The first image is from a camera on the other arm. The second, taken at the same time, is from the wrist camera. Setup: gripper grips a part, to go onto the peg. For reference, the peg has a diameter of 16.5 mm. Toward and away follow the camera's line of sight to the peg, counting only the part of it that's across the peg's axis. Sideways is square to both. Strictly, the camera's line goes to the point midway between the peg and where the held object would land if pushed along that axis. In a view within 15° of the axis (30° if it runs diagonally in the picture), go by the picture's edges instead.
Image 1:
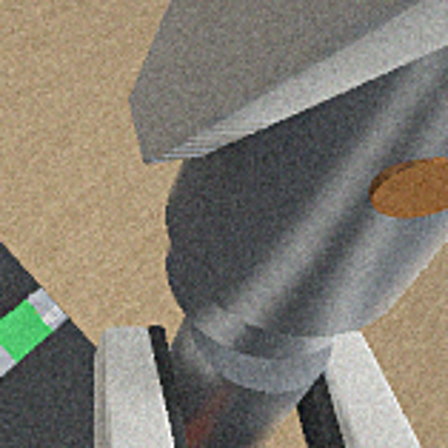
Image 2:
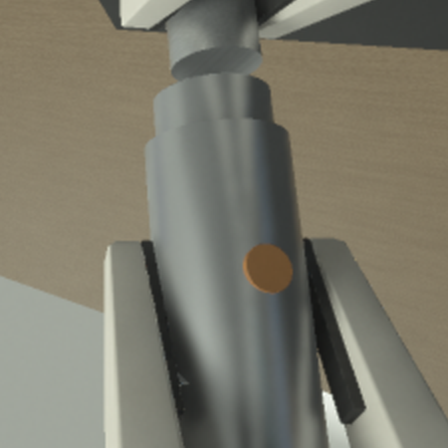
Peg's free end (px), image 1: (260, 327)
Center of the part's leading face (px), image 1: (259, 276)
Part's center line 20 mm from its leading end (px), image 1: (320, 174)
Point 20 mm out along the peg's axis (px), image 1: (318, 234)
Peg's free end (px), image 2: (215, 66)
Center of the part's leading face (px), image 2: (210, 97)
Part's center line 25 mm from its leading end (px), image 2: (222, 222)
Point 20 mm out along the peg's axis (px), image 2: (227, 167)
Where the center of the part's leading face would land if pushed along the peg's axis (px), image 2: (208, 76)
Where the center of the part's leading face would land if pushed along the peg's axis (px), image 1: (248, 294)
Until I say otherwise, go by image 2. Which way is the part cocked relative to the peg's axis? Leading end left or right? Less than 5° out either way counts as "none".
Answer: none
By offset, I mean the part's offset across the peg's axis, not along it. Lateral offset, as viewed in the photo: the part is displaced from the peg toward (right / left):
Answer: Left
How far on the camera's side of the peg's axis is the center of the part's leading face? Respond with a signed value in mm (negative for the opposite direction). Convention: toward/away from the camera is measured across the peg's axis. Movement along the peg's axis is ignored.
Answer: -4.1
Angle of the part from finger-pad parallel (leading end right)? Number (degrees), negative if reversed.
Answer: +1
